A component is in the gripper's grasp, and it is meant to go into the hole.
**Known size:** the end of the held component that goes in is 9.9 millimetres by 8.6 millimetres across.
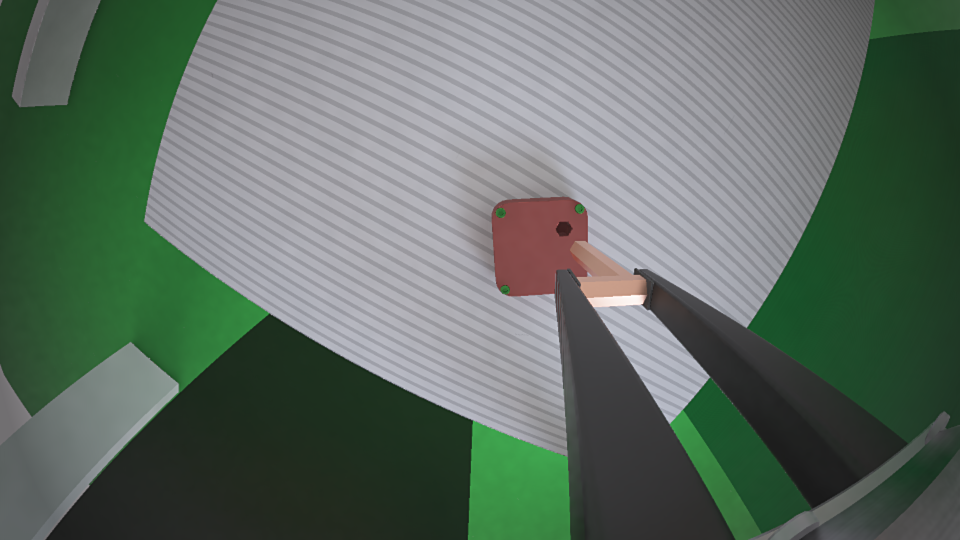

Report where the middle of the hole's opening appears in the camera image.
(564, 228)
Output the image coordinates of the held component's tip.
(579, 249)
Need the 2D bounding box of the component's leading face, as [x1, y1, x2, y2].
[570, 242, 587, 257]
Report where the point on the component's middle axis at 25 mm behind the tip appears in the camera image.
(598, 265)
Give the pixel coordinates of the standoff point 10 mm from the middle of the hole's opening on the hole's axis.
(567, 232)
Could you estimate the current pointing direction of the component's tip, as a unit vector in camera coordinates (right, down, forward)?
[-0.06, -0.30, 0.95]
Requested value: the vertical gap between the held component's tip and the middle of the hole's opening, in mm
52.0 mm
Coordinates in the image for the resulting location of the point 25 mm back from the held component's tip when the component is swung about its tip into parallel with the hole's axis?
(594, 265)
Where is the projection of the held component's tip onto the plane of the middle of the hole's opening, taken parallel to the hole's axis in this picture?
(557, 228)
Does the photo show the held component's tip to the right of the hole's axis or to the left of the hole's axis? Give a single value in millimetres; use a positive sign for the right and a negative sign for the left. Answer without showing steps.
-4.2
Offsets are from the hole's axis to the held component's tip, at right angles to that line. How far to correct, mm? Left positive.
-4.2 mm
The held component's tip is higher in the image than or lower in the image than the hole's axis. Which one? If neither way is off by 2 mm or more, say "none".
none
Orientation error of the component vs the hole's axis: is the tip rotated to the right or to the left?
Left
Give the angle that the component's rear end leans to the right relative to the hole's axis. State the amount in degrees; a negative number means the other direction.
+4
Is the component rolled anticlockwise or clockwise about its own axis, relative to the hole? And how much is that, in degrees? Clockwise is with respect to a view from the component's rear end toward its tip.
Clockwise, 4°
